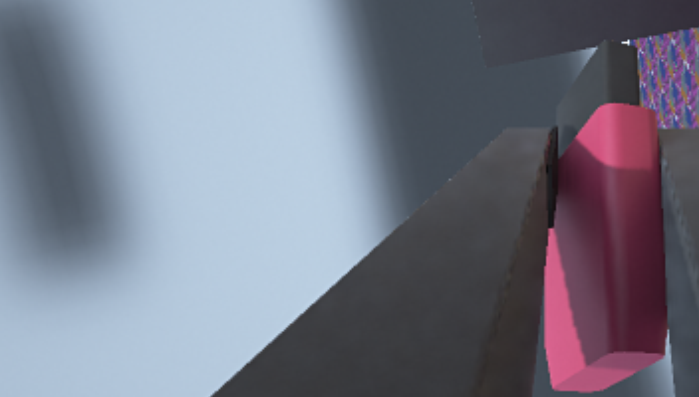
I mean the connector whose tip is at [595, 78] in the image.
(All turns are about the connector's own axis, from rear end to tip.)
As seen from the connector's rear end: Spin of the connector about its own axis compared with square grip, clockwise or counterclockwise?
clockwise
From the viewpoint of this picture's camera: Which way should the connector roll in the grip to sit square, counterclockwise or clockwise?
counterclockwise
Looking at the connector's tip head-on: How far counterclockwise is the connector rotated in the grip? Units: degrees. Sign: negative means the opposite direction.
+22
